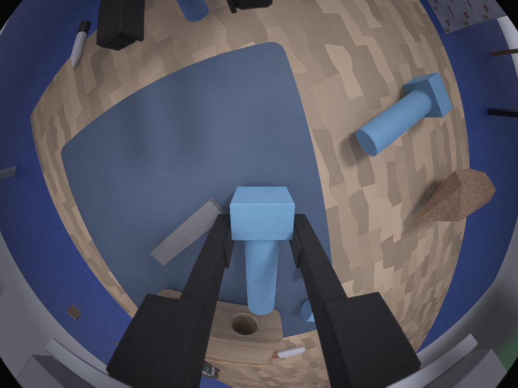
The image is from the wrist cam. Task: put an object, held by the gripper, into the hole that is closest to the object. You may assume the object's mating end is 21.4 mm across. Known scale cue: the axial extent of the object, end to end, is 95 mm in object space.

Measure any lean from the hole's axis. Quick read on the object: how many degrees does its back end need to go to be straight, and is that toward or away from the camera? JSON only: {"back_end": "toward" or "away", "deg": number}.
{"back_end": "away", "deg": 4}
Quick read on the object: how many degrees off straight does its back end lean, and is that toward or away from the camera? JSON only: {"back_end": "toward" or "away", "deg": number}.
{"back_end": "toward", "deg": 4}
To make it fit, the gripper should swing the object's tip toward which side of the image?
Left
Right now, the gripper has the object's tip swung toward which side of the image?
Right
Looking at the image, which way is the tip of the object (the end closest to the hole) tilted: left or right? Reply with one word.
right
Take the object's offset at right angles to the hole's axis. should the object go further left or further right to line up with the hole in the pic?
further left
